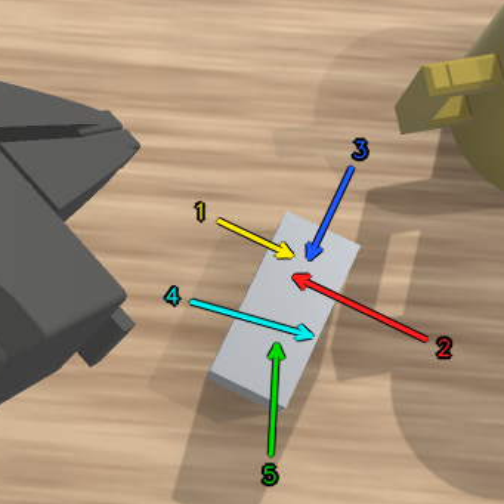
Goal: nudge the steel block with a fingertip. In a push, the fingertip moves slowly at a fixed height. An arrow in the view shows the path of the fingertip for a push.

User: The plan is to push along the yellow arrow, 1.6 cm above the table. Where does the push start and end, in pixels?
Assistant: From [219, 221] to [290, 255]

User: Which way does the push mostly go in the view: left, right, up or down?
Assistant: right

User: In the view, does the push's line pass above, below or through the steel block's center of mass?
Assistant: Above it

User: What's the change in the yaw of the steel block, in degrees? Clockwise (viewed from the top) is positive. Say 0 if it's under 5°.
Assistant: 22
